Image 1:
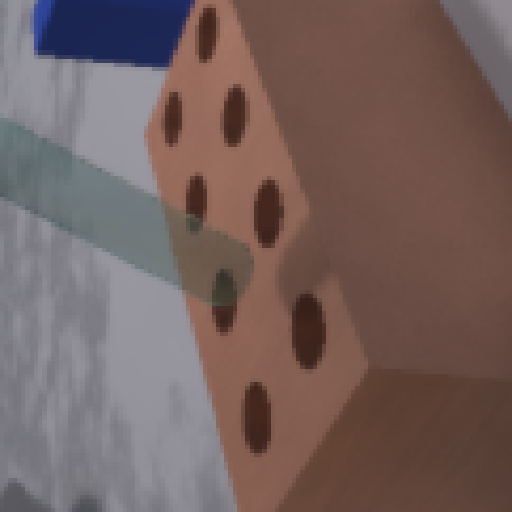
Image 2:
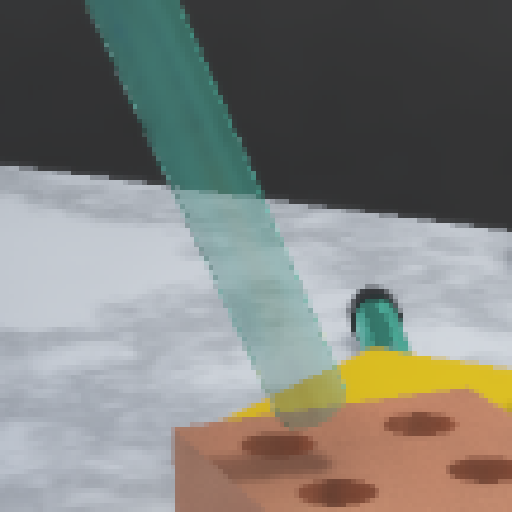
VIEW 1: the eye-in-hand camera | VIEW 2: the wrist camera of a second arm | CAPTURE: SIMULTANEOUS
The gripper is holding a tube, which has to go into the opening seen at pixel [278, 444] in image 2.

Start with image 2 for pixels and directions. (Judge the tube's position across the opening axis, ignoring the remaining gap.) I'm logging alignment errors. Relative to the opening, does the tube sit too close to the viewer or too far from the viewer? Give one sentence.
It sits too close to the viewer.
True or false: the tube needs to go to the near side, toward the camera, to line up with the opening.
False
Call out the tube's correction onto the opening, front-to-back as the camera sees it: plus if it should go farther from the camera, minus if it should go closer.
+10.1 mm
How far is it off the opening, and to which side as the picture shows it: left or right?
5.9 mm to the right
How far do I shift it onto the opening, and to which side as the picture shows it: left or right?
5.9 mm to the left
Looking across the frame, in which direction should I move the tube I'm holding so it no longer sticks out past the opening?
To the left.
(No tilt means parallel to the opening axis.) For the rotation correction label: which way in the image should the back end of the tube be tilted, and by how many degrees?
Right, 20°
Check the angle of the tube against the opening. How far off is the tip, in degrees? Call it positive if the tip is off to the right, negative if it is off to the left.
+20°
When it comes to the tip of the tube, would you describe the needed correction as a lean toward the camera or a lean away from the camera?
Toward
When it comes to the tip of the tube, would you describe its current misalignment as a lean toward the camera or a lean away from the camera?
Away
